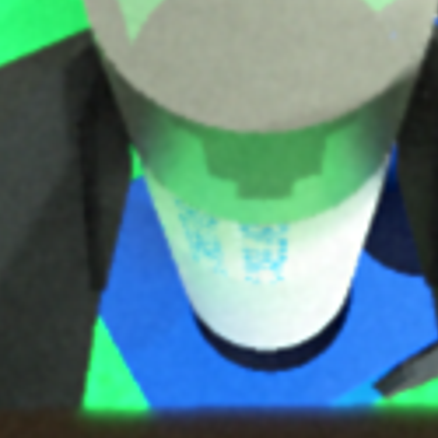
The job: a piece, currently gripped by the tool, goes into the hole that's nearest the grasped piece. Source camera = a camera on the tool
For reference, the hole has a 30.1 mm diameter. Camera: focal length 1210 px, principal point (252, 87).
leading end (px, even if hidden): (266, 264)
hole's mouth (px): (270, 288)
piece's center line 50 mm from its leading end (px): (264, 184)
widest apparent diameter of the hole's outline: 164 px
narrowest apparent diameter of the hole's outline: 162 px
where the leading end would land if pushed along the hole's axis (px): (266, 288)
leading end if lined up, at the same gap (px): (270, 264)
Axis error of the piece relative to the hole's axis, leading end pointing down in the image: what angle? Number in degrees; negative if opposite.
-0.1
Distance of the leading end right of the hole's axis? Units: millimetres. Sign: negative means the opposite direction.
-0.6
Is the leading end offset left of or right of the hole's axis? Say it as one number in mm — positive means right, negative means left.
-0.6
